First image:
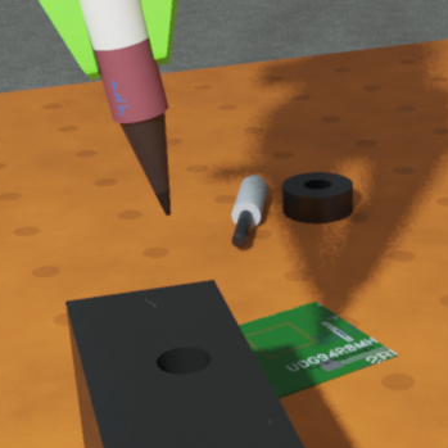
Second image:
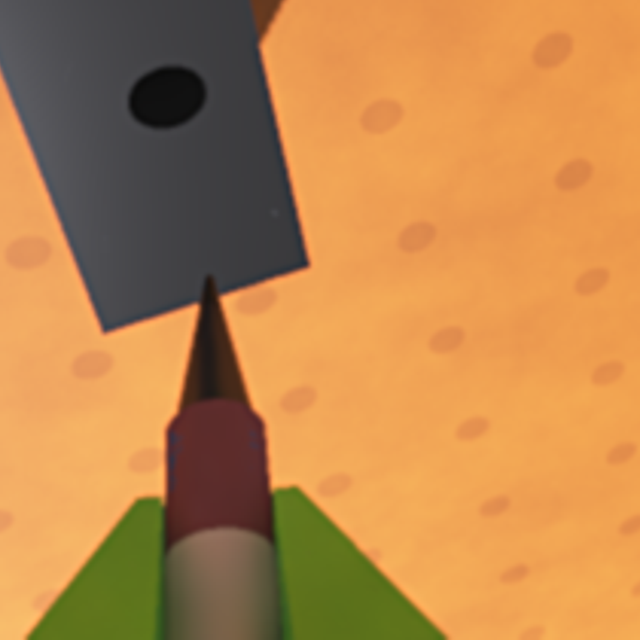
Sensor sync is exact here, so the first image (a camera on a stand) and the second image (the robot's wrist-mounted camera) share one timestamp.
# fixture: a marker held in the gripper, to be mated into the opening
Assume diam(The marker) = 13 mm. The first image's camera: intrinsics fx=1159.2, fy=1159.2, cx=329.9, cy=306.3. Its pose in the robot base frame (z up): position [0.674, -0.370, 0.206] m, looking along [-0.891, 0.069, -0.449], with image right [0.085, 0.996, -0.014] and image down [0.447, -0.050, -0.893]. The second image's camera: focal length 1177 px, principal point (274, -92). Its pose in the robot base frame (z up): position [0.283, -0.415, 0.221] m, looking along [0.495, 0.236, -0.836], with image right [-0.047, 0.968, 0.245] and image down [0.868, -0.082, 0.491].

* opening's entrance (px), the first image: (183, 360)
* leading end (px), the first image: (168, 214)
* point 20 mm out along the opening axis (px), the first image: (178, 289)
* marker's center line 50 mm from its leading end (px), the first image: (112, 7)
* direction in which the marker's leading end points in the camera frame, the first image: [0.18, 0.87, 0.45]
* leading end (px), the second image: (209, 277)
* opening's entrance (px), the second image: (167, 97)
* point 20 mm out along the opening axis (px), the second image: (188, 176)
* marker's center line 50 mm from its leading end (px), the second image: (223, 630)
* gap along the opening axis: 40.4 mm
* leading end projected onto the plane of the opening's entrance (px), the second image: (163, 103)
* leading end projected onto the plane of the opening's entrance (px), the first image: (180, 362)
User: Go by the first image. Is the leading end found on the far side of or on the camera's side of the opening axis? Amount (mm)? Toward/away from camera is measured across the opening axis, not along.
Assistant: camera's side, 1.0 mm
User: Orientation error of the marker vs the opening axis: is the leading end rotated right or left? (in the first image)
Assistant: right
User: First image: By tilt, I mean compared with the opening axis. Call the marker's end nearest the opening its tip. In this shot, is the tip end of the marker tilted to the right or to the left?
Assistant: It's tilted to the right.
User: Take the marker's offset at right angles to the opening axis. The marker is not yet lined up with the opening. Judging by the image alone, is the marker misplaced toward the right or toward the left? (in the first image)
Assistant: Toward the left
